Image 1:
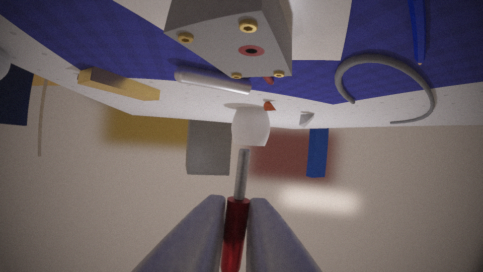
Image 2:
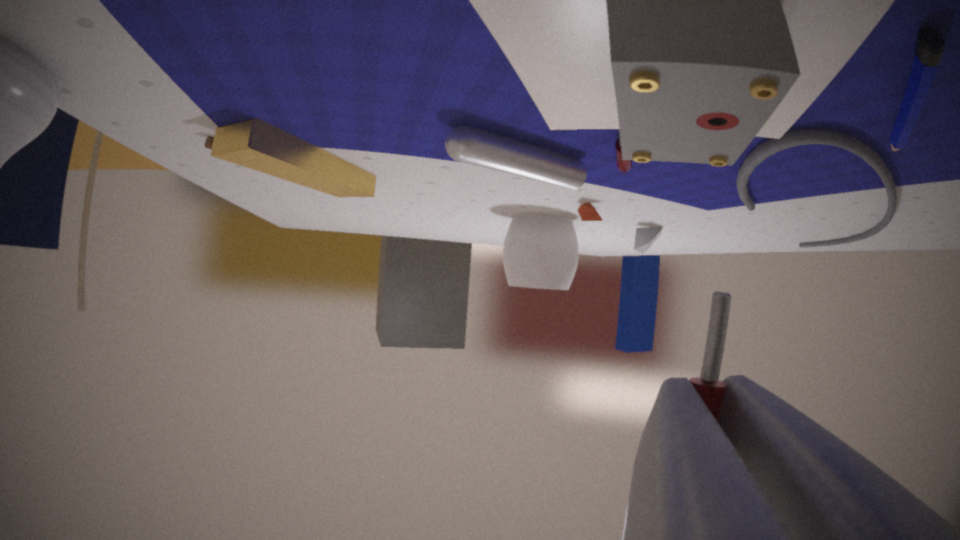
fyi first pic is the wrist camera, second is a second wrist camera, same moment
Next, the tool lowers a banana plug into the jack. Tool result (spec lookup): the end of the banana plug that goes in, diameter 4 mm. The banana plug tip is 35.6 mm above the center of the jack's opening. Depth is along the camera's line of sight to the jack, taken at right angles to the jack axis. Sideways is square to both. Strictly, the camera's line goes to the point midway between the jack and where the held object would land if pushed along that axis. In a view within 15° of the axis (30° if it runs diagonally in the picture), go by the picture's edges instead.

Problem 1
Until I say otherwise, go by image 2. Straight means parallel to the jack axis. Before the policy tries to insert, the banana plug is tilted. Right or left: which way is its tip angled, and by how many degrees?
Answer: Right, 2 degrees
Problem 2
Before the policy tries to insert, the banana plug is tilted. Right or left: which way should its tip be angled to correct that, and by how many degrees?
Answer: Left, 2 degrees
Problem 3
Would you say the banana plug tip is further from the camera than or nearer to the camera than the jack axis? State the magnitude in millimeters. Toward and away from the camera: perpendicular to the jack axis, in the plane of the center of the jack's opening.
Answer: 1 mm nearer
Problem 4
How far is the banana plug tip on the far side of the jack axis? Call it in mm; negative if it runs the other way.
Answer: -1
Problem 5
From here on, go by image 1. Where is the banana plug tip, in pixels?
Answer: (244, 148)
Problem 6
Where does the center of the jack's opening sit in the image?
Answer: (251, 51)
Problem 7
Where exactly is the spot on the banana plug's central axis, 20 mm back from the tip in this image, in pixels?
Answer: (238, 204)
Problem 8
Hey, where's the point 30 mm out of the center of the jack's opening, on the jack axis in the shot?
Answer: (245, 132)
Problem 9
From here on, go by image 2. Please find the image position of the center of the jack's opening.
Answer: (717, 121)
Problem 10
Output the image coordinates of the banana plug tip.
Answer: (722, 292)
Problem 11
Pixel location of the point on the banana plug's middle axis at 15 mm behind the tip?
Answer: (711, 367)
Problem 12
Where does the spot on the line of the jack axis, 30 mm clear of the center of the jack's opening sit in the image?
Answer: (721, 263)
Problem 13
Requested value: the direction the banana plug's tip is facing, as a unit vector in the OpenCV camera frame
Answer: [0.12, -0.99, 0.01]
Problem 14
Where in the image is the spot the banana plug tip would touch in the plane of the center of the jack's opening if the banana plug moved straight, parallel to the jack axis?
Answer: (719, 120)
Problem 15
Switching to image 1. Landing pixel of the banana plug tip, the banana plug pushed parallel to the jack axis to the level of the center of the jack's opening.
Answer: (251, 50)
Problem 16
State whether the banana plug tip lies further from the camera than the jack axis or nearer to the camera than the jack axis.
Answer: nearer
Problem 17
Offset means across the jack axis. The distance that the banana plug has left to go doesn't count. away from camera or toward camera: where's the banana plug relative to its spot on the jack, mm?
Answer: toward camera, 1 mm
